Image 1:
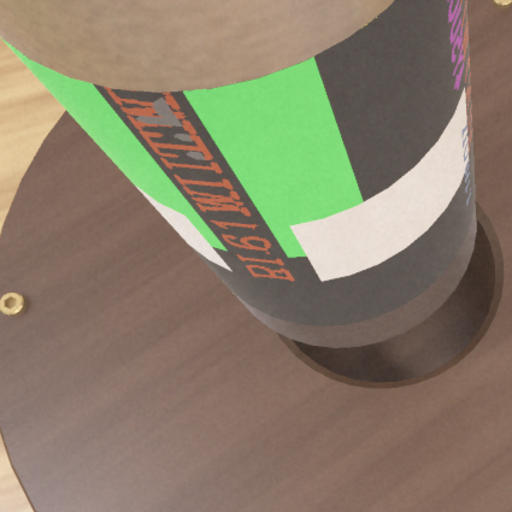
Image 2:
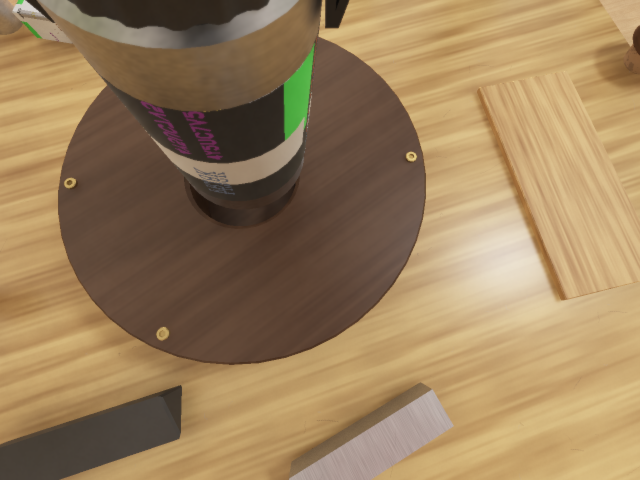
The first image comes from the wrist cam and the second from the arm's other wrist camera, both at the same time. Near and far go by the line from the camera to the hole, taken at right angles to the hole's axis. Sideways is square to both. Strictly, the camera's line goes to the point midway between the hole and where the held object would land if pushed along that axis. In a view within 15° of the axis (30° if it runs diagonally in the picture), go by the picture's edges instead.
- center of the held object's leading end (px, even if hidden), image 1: (350, 231)
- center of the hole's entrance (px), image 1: (382, 270)
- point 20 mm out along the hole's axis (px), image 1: (376, 235)
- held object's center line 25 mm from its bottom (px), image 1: (322, 163)
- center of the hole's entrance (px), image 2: (242, 173)
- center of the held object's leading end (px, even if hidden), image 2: (244, 152)
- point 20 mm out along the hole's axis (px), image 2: (233, 154)
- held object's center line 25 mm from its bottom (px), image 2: (235, 123)
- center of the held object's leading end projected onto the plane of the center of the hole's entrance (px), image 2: (252, 173)
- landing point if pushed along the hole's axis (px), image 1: (360, 269)
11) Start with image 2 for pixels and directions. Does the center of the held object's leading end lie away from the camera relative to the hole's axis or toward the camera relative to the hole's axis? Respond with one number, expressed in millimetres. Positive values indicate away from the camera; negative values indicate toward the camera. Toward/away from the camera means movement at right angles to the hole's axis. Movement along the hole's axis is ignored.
-2.4
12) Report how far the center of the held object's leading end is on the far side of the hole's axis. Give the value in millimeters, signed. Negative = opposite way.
-2.4
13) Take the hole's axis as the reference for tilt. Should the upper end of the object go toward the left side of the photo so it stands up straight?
Yes
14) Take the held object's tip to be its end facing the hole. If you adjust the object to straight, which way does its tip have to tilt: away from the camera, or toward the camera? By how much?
Toward the camera, 5 degrees
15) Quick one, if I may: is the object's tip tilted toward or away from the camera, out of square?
Away
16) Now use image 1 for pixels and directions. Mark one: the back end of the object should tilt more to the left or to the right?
right
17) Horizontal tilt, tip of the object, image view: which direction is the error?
Right
